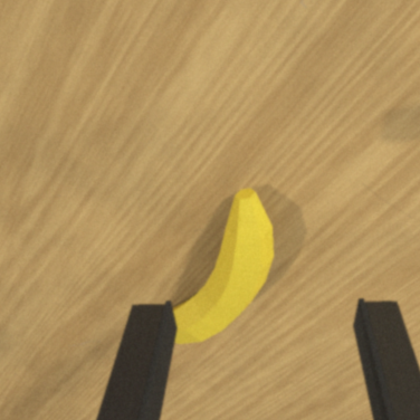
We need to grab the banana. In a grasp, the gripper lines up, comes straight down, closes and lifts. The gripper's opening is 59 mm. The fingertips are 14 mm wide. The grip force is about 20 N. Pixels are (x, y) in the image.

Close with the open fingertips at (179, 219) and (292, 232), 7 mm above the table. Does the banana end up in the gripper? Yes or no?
Yes
